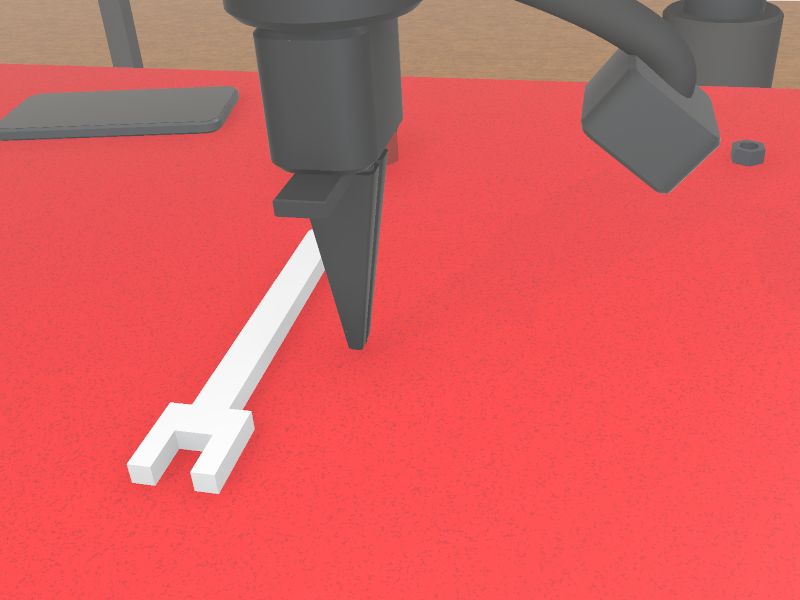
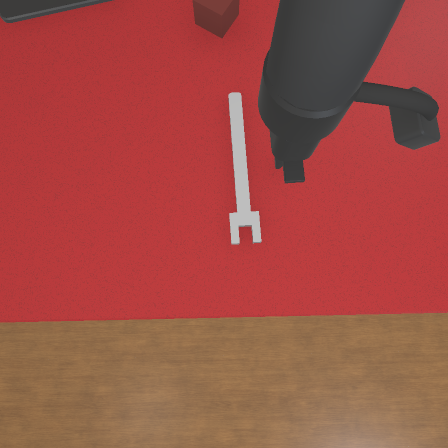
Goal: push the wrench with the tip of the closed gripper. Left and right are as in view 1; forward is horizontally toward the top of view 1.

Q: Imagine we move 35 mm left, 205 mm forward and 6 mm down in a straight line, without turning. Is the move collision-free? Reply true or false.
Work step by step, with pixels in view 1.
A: Path of the gripper's tip: [359, 342] to [316, 158]
Height above the table: 4 mm to -1 mm
After 78 mm, a finger hits the wrench at [330, 241].
Answer: false
